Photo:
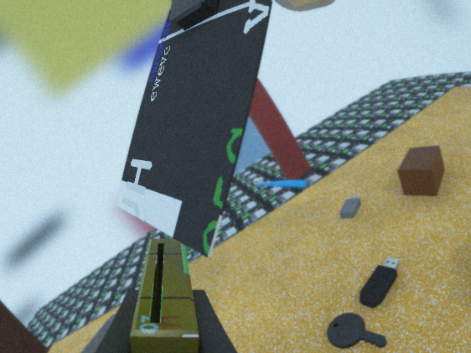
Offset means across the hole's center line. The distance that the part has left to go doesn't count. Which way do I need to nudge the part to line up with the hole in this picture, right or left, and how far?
Right, 2 mm
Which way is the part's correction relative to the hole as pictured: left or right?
Right
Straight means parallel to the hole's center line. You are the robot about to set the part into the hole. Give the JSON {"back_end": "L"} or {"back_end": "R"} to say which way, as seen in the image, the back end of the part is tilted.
{"back_end": "R"}
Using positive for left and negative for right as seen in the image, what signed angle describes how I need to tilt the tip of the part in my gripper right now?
-14°
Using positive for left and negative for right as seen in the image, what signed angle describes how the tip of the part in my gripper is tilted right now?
14°
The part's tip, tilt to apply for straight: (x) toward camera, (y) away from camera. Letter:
y
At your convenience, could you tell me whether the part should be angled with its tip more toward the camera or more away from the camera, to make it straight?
Away
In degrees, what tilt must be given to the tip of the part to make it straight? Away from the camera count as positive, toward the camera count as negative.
+5°
